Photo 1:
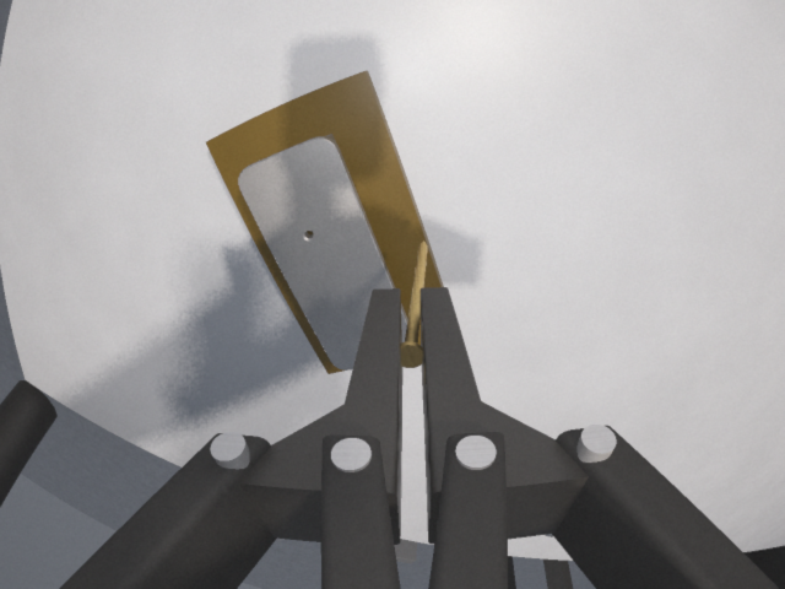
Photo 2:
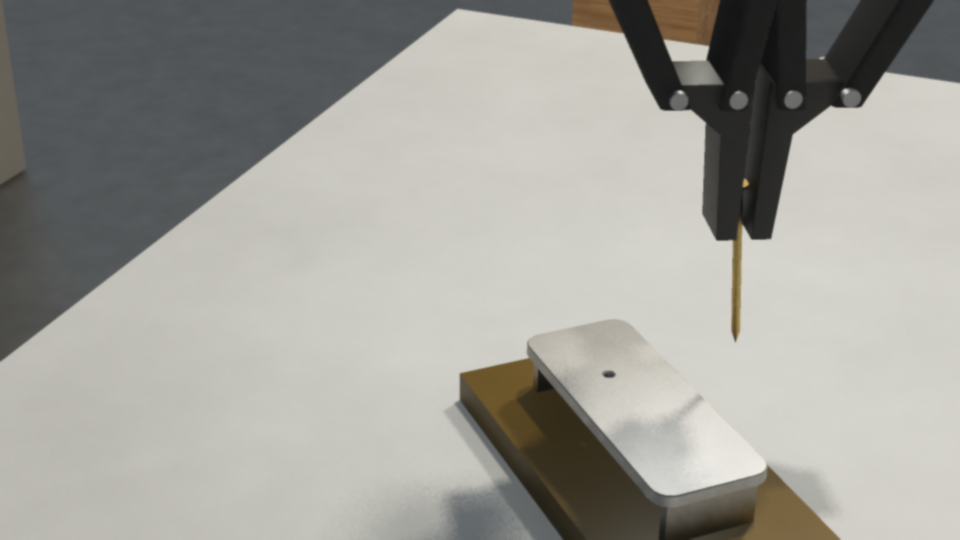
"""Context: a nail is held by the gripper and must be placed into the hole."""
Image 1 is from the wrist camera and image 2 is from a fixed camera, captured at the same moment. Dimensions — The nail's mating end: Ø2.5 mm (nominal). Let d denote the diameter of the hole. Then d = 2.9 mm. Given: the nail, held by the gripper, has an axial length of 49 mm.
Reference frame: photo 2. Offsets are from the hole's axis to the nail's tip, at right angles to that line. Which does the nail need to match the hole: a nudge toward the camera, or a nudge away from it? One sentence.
It needs a nudge toward the camera.

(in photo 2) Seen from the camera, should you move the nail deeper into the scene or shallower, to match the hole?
Shallower

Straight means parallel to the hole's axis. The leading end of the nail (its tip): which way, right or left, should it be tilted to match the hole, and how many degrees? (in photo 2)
Left, 4°

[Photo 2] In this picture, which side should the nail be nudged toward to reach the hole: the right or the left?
It should be nudged toward the left.

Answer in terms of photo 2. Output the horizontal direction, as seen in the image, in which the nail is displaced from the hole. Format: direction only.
right
